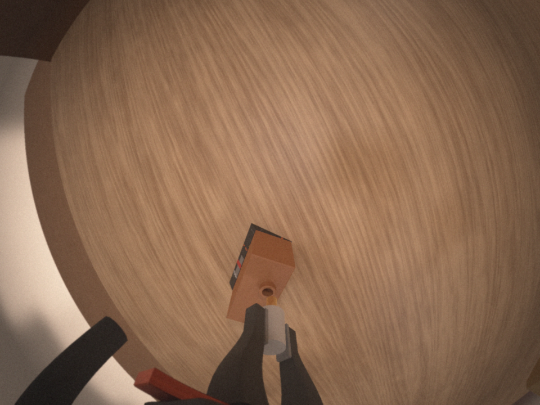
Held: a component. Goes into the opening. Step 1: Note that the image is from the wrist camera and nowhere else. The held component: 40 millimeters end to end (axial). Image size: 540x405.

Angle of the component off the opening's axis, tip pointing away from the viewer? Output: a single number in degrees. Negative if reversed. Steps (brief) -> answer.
Tip at (271, 299)
30 mm back along its center line: (270, 334)
If it were straight, that would be at (271, 334)
The difference has a component of 0.0 px toward the viewer
At about 1.02 px/mm, that's 0.0 / 1.02 = 0.0 mm
Its back end leans asin(0.0 / 30) = 0° that way
Answer: 0
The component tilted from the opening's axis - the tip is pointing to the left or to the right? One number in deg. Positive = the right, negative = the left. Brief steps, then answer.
Tip at (271, 299)
30 mm back along its center line: (270, 334)
If it were straight, that would be at (271, 334)
The difference has a component of 0.8 px to the left
At about 1.8 px/mm, that's 0.8 / 1.8 = 0.4 mm
Its back end leans asin(0.4 / 30) = 1° that way, so its tip points to the right
Answer: 1
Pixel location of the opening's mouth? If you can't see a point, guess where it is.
(267, 292)
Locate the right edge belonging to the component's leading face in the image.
(276, 299)
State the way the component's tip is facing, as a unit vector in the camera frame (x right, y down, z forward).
[0.02, -0.30, 0.95]
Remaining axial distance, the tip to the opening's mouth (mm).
7.6 mm
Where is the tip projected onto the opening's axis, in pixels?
(267, 299)
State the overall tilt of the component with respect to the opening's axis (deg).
1°
